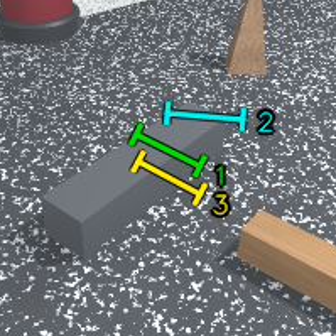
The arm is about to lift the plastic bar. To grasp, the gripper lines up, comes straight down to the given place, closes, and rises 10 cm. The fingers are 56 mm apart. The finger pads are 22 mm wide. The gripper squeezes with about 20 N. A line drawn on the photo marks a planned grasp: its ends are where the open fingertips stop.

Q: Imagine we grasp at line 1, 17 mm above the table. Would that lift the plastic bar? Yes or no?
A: Yes
